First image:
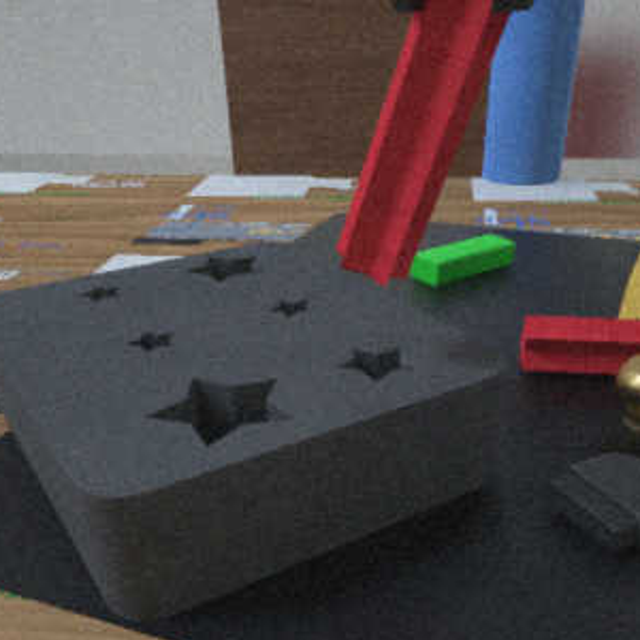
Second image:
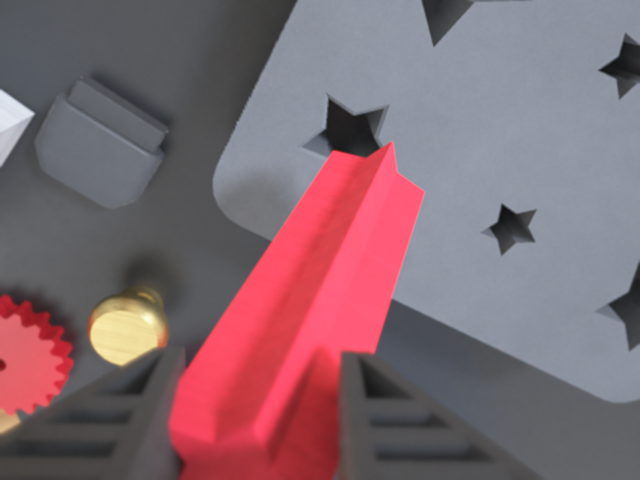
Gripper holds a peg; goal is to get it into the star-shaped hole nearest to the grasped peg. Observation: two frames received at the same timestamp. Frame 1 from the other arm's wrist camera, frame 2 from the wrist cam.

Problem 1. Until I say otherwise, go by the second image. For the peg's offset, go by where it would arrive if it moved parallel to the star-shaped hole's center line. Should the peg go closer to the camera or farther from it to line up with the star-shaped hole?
Closer
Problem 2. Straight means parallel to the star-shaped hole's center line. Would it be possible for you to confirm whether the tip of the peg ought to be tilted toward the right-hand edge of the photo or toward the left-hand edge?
It ought to be tilted toward the left-hand edge.
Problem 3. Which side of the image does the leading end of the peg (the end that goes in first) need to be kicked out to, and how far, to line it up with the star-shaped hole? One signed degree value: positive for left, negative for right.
19°
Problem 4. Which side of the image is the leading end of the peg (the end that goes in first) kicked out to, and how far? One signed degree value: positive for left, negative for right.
-19°
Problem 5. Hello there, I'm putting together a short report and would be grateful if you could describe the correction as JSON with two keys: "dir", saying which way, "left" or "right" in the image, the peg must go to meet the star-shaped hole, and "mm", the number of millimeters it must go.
{"dir": "left", "mm": 3.0}
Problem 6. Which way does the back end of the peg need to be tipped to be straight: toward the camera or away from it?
The back end needs to be tipped toward the camera.
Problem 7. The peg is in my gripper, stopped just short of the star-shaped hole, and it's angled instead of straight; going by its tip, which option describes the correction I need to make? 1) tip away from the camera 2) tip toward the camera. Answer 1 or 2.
1
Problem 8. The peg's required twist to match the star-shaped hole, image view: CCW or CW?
CW
